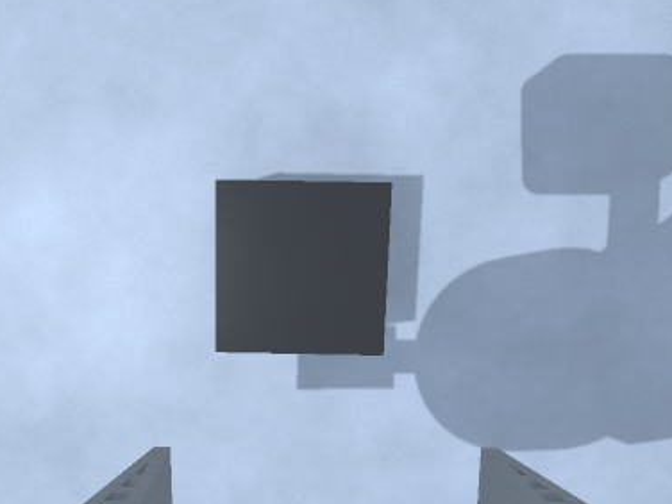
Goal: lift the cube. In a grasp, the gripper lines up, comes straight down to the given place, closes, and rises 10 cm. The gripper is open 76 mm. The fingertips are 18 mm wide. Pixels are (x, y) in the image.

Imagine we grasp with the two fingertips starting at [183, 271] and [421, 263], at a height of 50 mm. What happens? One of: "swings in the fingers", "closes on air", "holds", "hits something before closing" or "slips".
holds
